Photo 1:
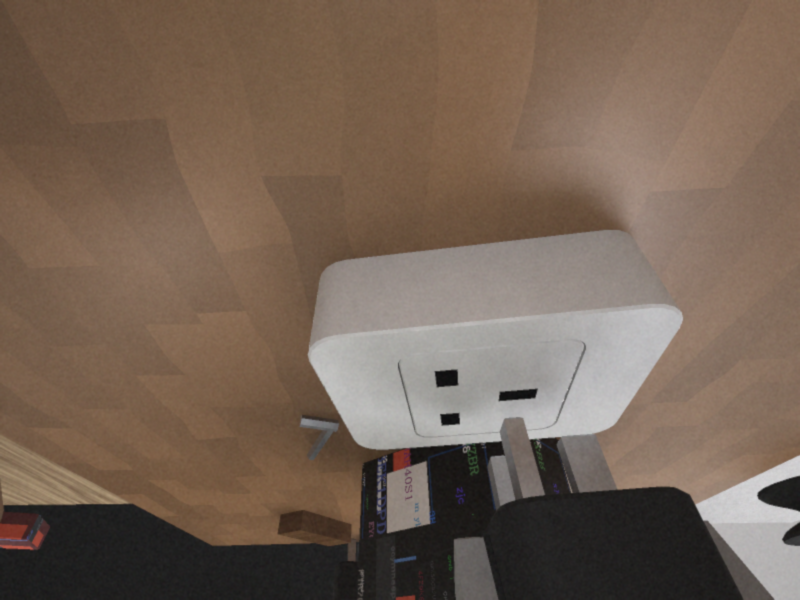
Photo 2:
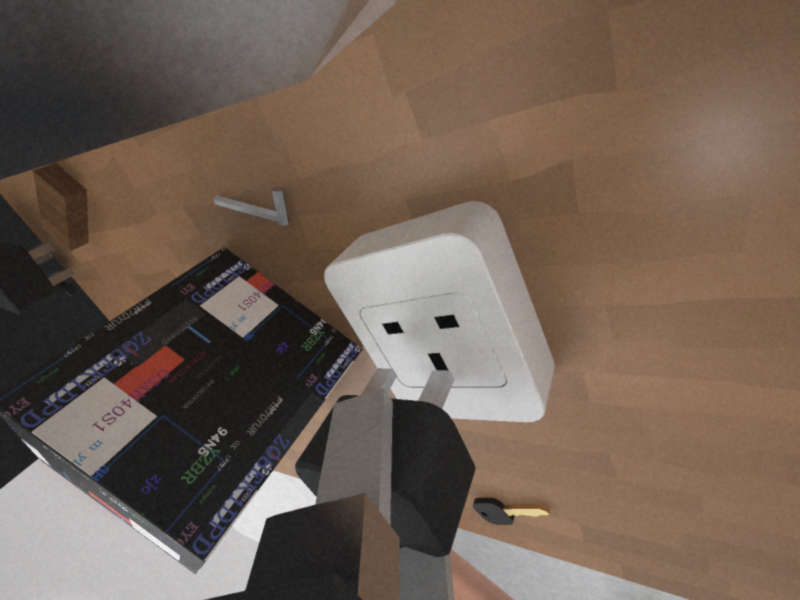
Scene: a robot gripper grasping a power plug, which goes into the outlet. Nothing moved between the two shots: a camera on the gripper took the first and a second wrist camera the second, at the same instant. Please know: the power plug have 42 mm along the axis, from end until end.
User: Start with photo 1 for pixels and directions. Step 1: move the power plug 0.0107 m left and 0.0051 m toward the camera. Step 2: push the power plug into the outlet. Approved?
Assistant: No. Swing the power plug's rear end 2 degrees left, pivoting on its leading end. Turn it 5 degrees counterclockwise, as seen from its rear end. Then make that move, and slide it straight in.
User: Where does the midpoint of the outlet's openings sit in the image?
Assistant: (487, 397)
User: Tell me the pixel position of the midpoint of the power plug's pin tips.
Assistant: (543, 439)
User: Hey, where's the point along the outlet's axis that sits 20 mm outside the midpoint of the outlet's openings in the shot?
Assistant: (502, 483)
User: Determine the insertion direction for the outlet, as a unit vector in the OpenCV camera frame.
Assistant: [-0.02, -0.75, 0.66]
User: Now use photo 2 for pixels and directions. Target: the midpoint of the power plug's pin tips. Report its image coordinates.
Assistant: (424, 392)
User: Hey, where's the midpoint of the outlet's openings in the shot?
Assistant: (429, 346)
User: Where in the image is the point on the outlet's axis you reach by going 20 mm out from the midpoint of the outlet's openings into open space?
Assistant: (405, 389)
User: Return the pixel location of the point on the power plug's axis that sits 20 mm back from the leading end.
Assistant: (400, 441)
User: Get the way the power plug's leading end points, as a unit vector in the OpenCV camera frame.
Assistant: [0.41, -0.60, 0.68]
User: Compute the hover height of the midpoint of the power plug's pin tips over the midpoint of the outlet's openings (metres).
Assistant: 0.0103 m
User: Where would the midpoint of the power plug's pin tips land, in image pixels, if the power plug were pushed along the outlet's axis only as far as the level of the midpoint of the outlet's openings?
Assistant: (435, 371)
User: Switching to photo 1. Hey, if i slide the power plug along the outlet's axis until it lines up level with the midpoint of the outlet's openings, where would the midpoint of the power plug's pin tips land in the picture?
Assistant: (532, 399)
